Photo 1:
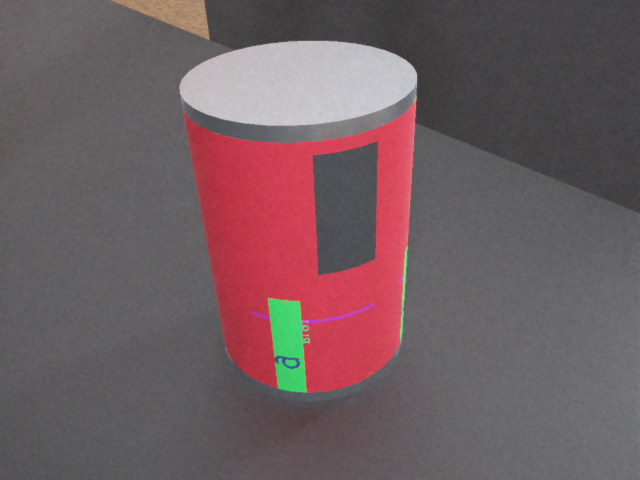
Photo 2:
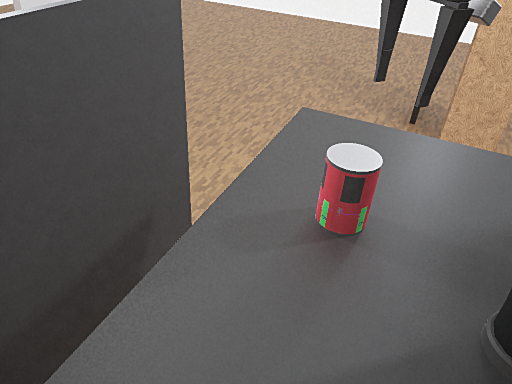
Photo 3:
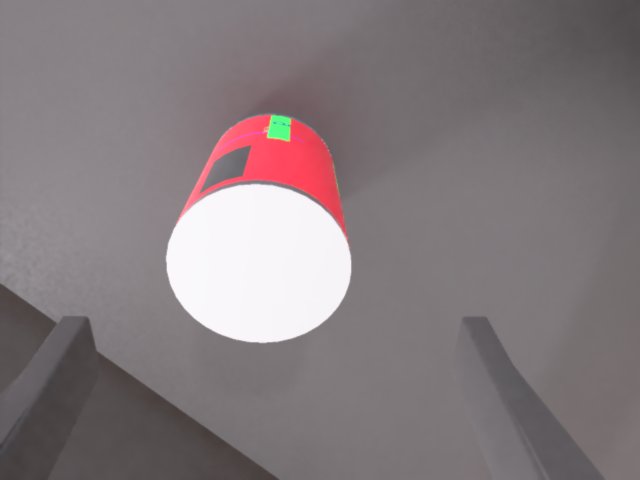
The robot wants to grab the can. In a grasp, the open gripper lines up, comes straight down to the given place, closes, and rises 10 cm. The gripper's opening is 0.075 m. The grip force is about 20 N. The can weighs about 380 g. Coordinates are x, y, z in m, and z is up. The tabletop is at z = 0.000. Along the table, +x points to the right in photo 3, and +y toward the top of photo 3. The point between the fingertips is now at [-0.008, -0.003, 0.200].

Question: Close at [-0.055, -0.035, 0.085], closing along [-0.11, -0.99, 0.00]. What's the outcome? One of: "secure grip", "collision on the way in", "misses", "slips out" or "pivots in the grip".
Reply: slips out
